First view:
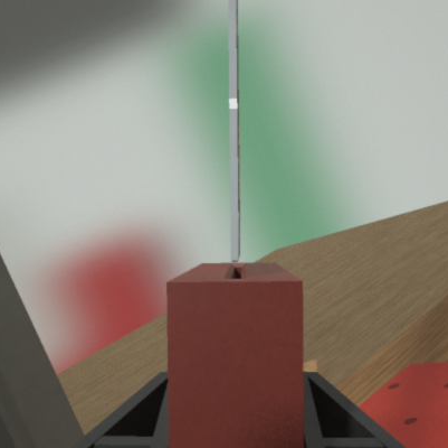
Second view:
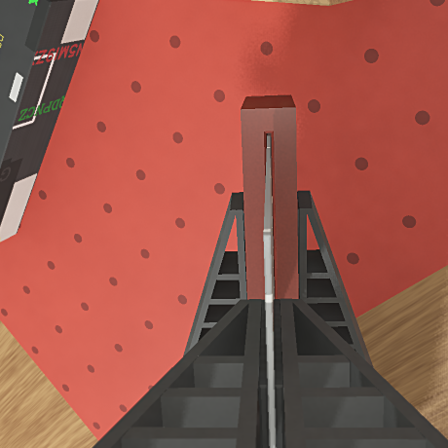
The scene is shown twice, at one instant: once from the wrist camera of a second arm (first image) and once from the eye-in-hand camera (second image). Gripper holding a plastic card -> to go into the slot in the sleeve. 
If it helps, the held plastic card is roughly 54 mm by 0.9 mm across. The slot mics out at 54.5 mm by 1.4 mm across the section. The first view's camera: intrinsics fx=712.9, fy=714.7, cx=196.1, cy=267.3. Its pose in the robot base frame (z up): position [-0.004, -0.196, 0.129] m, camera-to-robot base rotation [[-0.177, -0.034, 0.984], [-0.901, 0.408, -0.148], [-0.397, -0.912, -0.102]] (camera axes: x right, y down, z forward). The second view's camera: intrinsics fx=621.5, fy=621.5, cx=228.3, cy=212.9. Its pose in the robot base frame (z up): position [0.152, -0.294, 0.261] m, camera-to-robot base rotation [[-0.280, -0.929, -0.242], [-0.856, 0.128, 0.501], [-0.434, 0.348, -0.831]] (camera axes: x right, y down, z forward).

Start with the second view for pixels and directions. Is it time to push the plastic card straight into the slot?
Yes. It's lined up and straight, so guide it straight in.
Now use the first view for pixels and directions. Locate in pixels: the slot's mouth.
(237, 269)
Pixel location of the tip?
(236, 257)
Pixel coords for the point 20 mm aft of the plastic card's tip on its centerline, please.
(235, 126)
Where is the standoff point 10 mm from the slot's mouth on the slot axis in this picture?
(236, 204)
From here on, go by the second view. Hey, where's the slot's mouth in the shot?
(271, 231)
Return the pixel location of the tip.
(271, 234)
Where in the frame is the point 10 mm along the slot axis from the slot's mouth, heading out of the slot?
(271, 243)
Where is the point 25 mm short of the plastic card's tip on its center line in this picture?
(271, 266)
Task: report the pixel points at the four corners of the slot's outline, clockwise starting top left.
(266, 137), (271, 136), (275, 319), (271, 319)
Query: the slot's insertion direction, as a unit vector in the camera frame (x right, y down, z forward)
[0.06, -0.27, 0.96]
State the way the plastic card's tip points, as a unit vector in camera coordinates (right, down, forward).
[0.06, -0.27, 0.96]
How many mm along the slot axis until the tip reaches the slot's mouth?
2 mm
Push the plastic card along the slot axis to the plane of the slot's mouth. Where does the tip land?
(271, 232)
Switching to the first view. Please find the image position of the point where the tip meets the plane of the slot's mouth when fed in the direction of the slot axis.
(237, 269)
